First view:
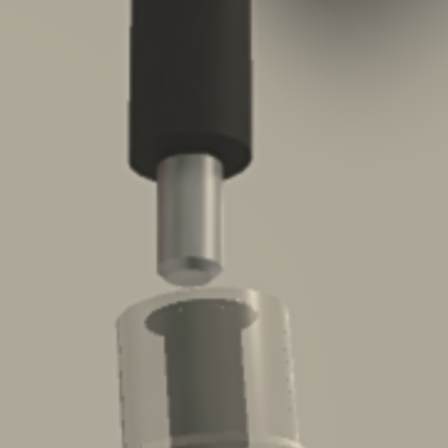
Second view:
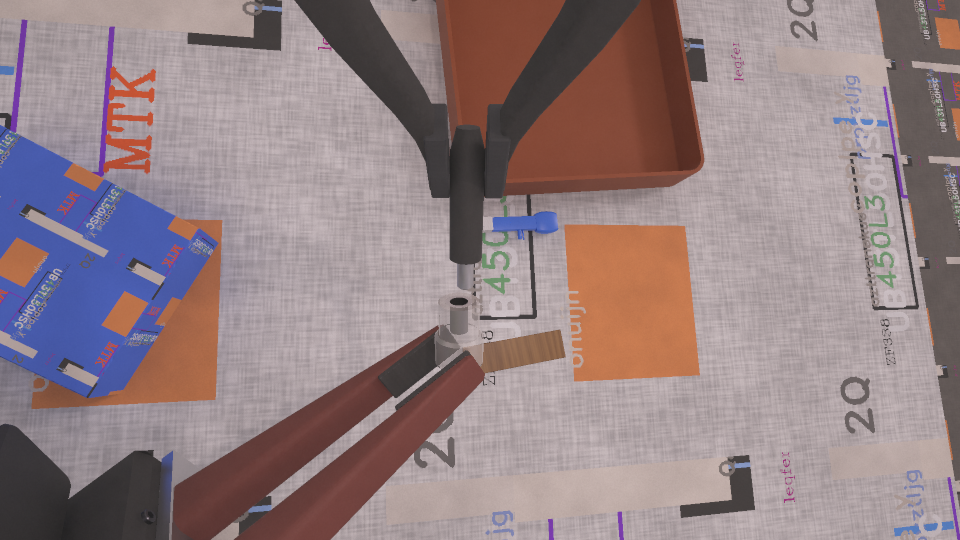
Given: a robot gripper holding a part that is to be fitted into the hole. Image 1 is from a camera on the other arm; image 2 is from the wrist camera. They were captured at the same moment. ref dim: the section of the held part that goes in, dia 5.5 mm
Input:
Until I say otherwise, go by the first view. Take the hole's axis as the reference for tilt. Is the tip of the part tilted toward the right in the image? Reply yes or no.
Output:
no

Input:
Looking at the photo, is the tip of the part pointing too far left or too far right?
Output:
It's pointing too far left.

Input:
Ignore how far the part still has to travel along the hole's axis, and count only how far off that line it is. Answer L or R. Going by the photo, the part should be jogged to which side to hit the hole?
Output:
R

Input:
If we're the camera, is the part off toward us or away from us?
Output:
away from us
